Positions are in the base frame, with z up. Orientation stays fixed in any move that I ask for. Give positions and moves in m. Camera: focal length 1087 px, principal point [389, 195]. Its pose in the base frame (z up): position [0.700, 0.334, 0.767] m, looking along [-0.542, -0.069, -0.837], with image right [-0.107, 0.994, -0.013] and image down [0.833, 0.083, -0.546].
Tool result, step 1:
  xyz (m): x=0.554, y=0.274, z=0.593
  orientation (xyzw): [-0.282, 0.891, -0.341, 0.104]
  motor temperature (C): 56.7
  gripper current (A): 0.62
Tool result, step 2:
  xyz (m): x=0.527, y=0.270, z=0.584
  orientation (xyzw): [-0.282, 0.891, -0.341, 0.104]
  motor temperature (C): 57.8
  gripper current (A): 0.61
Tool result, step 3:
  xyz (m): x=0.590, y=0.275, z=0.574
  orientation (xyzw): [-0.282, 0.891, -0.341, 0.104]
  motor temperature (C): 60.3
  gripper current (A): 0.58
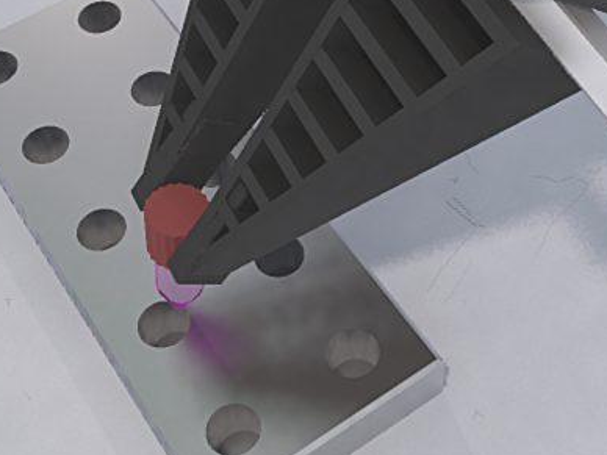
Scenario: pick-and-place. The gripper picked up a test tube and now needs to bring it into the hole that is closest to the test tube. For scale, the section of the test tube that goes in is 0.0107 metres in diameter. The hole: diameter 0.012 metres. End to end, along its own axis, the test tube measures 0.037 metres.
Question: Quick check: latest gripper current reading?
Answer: 0.58 A

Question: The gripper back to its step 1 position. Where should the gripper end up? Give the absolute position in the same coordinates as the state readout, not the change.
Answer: x=0.554, y=0.274, z=0.593

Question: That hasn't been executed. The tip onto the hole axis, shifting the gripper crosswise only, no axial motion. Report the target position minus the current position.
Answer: x=0.004, y=-0.004, z=0.000
